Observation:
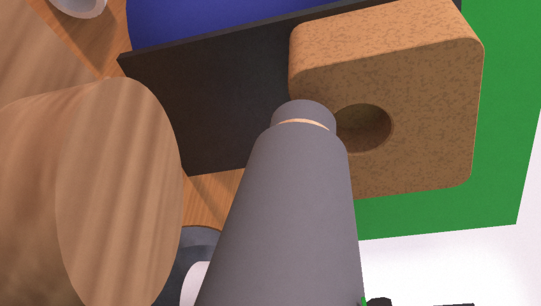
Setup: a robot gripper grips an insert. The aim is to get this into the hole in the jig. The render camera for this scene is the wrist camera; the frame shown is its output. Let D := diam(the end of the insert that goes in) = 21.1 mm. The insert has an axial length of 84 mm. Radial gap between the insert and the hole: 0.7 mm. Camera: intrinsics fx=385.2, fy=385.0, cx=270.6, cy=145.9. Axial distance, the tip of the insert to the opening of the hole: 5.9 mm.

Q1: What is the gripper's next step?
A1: Tilt the insert's tail end 6° right and 2° toward the camera, pivoting on its tip. Shift the insert 18 mm right and 11 mm away from the camera. Then guide it straight in.

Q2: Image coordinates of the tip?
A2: [303, 123]

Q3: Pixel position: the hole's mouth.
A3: [358, 130]

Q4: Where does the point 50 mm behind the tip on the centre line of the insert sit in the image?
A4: [286, 267]

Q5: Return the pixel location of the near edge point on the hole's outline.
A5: [357, 105]

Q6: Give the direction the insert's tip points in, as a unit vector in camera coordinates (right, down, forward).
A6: [0.14, -0.72, 0.68]

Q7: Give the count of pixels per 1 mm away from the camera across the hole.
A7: 2.2

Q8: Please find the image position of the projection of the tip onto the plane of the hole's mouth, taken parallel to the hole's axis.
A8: [303, 112]
